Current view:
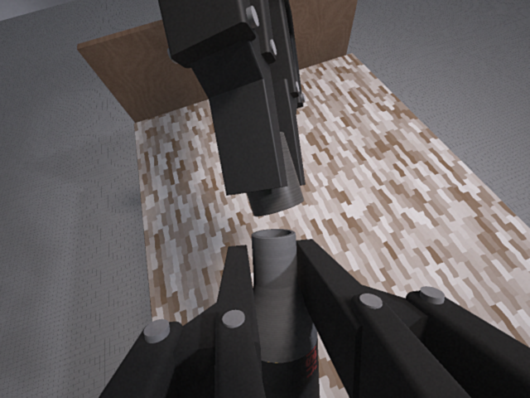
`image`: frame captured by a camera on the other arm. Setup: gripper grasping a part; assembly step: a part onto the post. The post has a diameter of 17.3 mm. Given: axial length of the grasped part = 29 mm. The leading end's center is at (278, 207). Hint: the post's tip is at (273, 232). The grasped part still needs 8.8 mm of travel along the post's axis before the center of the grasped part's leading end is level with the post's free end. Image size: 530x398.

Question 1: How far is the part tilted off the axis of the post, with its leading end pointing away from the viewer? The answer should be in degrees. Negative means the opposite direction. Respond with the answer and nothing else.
2
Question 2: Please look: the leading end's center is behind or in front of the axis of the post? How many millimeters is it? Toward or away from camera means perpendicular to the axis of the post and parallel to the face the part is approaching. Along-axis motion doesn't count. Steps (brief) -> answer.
Leading end at (278, 207), post at (273, 232)
Gap along the axis ≈ 8.8 mm
Pushed straight on, it lands at (279, 228)
Its miss has a component of 4.3 px away from the viewer
Scale that way ≈ 0.47 px/mm
Offset = 4.3 / 0.47 = 9.1 mm
Answer: behind, 9.1 mm
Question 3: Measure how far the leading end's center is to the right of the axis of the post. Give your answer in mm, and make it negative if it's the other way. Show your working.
Leading end at (278, 207), post at (273, 232)
Gap along the axis ≈ 8.8 mm
Pushed straight on, it lands at (279, 228)
Its miss has a component of 6.5 px to the right
Scale that way ≈ 2.44 px/mm
Offset = 6.5 / 2.44 = 2.7 mm
Answer: 2.7
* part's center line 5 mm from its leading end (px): (275, 196)
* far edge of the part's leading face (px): (278, 204)
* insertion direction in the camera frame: [0.05, 1.00, 0.05]
